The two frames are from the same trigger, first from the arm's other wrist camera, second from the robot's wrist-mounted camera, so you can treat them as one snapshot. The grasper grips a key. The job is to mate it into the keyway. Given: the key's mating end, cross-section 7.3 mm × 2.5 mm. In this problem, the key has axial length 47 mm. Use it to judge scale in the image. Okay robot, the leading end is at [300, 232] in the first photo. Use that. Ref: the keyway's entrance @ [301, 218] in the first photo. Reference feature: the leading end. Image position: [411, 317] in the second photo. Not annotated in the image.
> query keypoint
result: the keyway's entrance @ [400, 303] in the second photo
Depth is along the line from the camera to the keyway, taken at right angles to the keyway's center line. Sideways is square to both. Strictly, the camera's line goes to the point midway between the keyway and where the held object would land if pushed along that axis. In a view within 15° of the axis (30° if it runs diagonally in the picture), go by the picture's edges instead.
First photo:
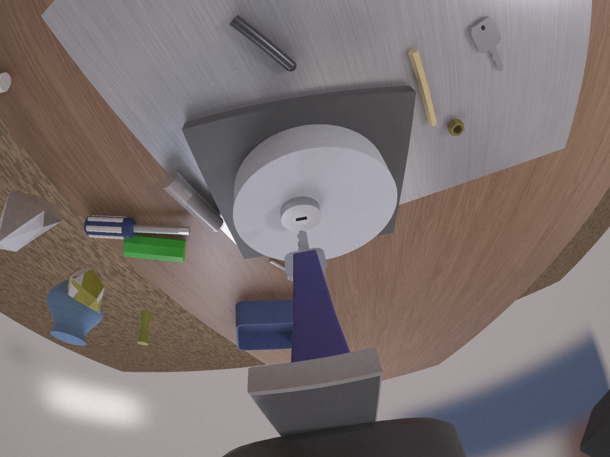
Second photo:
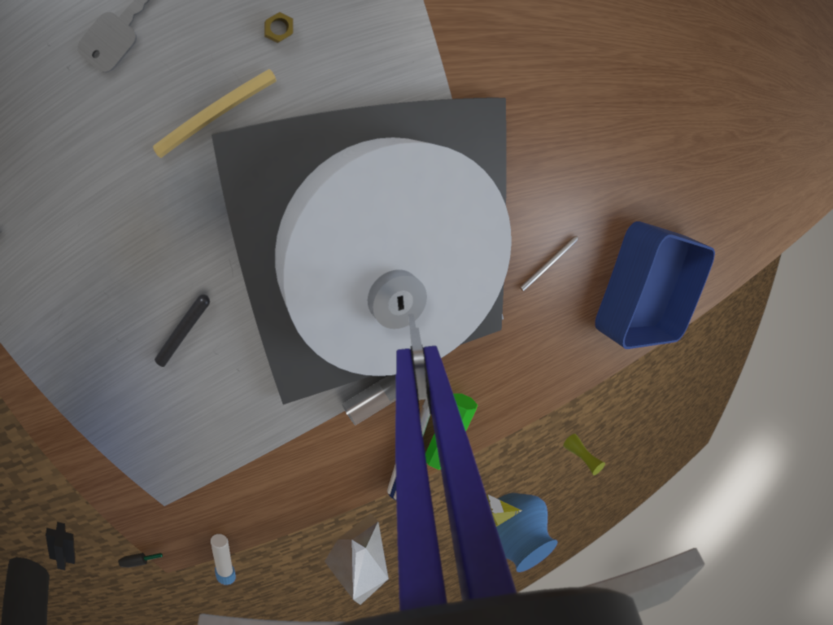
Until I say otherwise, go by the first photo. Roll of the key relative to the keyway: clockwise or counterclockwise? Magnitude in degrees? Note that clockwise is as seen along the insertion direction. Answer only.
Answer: 0°

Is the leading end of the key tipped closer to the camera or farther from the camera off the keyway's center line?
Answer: Farther

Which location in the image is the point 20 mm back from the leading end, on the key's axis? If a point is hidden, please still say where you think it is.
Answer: [303, 248]

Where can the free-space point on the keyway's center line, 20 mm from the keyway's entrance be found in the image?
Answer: [305, 241]

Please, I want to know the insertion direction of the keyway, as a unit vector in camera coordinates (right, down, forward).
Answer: [-0.13, -0.77, 0.62]

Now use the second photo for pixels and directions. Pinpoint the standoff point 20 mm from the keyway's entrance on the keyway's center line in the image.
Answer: [418, 321]

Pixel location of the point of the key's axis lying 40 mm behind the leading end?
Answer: [419, 370]

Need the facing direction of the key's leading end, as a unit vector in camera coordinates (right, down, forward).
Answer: [-0.09, -0.51, 0.86]

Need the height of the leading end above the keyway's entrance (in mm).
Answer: 12 mm

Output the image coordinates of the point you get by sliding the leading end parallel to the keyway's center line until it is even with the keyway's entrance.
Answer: [400, 306]

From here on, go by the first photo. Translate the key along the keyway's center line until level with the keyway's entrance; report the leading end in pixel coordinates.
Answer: [298, 219]
